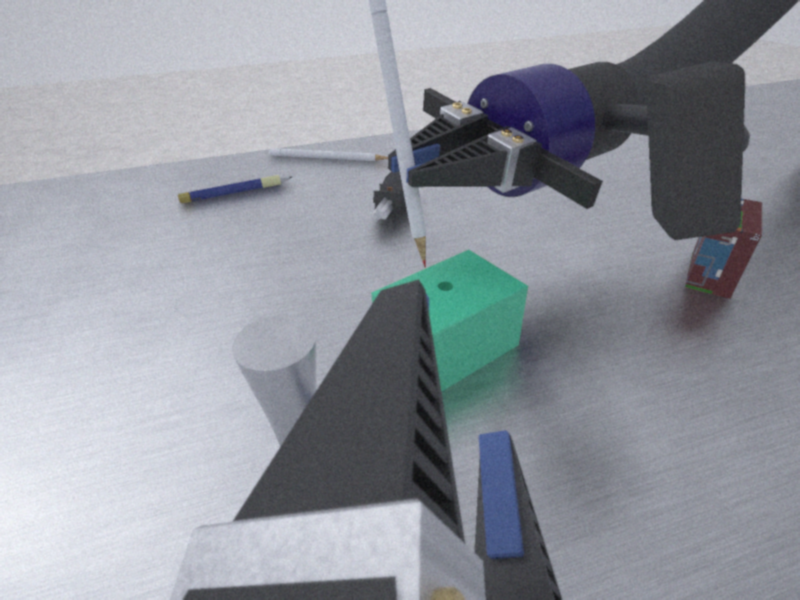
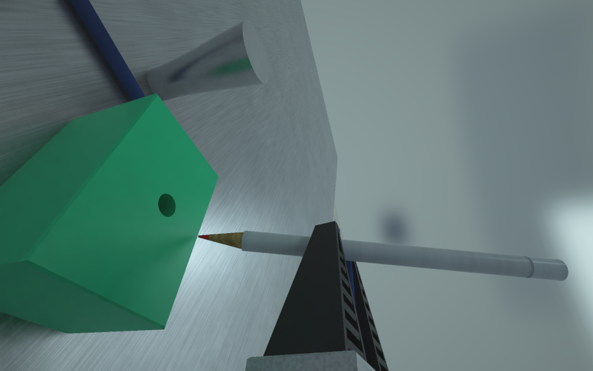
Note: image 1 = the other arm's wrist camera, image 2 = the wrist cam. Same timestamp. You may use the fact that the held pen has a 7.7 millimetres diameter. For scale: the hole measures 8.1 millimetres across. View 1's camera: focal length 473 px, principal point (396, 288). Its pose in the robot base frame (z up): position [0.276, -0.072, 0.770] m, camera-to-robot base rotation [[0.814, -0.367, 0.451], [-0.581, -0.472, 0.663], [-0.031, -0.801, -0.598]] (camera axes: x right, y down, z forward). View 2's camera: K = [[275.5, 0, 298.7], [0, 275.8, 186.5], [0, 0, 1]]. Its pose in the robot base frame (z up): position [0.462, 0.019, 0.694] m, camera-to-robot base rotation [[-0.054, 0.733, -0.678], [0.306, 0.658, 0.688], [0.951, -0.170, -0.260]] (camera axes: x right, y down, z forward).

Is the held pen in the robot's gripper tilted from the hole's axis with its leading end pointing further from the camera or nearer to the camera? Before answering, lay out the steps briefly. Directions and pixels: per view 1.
If it were straight, the held pen would be seen about 56° from end-on
It's seen about 73° from end-on
Its back end leans 73 - 56 = 17° further from the camera, so its leading end points nearer to the camera
Final answer: nearer
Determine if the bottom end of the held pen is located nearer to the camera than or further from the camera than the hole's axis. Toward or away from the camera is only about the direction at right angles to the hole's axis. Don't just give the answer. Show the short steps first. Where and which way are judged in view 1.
View 1: leading end at (425, 267), hole at (445, 286)
View 2: leading end at (198, 236), hole at (167, 205)
Let g be the gap along the axis, d the offset away from view 1's camera, and s the offset to the right in view 1
s ≈ -10.7 mm
In view 1 it looks 9.5 mm out along the axis: 0.8 g + 0.59 d + 0.02 s = 9.5
In view 2 it looks 13.9 mm across the axis (down is positive): 1.0 d + 0.07 s = 13.9
Solving: g = 1.3 mm, d = 14.6 mm
Final answer: further
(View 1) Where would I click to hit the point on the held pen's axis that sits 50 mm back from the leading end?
(408, 173)
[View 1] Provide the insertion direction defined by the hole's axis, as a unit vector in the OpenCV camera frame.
[0.03, 0.80, 0.60]
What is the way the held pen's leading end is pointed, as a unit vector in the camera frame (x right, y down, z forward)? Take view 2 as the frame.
[-1.00, -0.08, 0.04]
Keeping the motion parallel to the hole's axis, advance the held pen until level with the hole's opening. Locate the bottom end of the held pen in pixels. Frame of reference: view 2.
(196, 236)
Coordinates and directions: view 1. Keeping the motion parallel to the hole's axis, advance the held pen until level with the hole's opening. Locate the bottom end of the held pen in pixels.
(425, 269)
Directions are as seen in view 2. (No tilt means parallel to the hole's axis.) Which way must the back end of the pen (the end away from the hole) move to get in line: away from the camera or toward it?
Toward it
